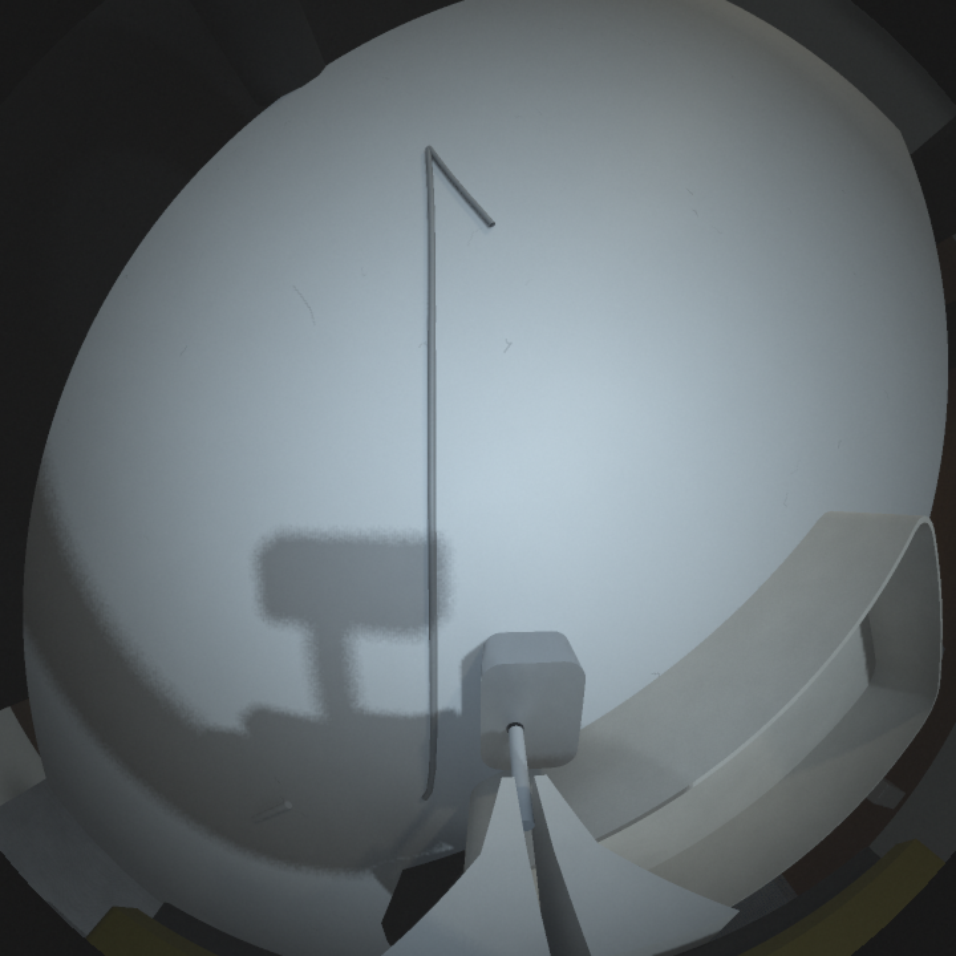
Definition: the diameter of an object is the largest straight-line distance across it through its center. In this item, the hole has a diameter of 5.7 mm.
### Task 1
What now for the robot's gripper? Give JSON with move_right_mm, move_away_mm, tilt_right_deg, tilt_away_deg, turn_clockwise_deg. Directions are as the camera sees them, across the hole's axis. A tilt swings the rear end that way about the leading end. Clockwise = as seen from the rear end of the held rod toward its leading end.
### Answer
{"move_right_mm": -0.2, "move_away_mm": 0.0, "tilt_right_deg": 0, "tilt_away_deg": 0, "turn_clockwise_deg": 0}
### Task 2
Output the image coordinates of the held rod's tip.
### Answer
[515, 731]
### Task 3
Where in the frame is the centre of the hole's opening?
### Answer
[514, 729]
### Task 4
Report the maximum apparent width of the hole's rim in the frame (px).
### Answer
17
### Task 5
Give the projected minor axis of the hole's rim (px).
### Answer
13
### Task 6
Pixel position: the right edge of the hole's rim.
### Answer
[523, 728]
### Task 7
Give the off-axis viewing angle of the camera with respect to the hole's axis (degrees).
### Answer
37
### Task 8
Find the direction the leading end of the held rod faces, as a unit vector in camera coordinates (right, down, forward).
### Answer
[0.03, 0.03, 1.00]
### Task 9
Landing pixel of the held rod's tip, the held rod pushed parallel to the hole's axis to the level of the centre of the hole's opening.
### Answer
[515, 729]
